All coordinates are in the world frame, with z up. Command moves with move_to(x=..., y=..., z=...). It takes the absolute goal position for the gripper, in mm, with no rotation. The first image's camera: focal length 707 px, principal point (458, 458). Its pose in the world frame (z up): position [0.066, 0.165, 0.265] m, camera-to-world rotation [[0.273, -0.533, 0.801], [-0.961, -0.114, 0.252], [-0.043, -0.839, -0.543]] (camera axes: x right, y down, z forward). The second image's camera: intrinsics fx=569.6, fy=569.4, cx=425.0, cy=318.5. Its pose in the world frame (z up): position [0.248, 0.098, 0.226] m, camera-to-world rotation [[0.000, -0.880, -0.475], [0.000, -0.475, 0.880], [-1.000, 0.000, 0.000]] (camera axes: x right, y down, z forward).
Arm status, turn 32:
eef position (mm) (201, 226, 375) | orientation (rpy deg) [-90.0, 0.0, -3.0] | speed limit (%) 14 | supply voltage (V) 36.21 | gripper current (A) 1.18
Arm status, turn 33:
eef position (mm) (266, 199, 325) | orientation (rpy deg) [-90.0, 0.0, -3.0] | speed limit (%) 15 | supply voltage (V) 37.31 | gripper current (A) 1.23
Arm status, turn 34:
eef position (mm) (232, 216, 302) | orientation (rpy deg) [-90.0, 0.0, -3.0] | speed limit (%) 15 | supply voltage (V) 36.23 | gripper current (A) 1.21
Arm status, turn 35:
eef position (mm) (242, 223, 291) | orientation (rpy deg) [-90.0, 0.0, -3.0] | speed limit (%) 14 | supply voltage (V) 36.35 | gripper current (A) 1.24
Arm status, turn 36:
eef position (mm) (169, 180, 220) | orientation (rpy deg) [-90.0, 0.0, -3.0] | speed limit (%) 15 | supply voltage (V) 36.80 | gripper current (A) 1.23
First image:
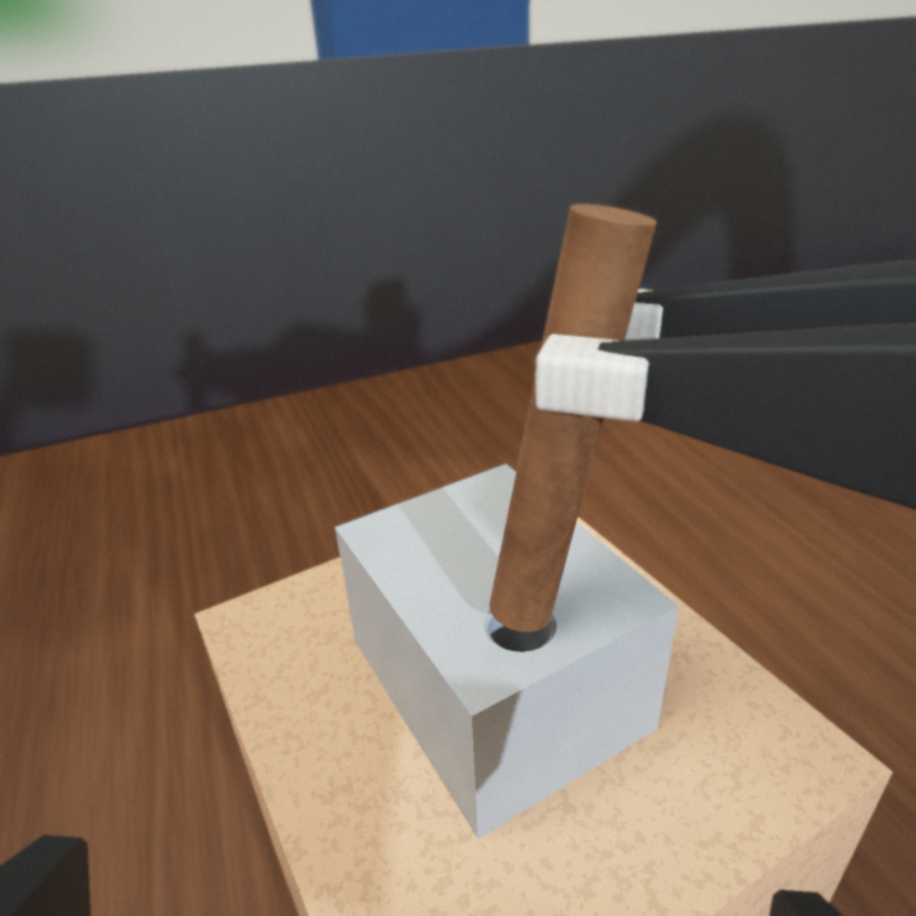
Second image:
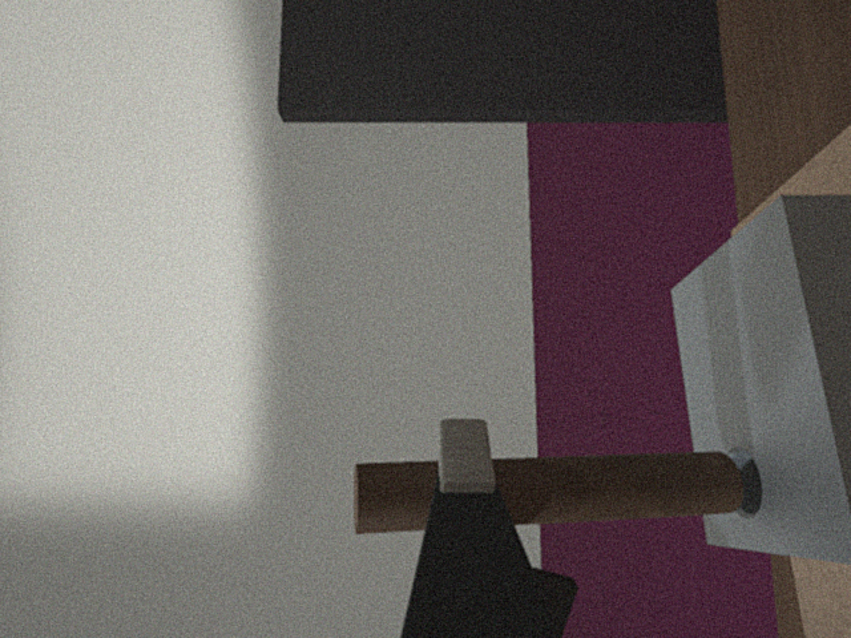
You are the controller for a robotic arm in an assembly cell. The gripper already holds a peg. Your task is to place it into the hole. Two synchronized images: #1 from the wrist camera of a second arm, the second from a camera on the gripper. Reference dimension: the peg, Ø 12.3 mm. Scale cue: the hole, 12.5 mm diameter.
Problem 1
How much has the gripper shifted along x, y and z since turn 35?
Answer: (-73, -43, -71)
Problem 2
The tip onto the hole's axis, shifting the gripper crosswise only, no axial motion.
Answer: move_to(x=169, y=180, z=220)
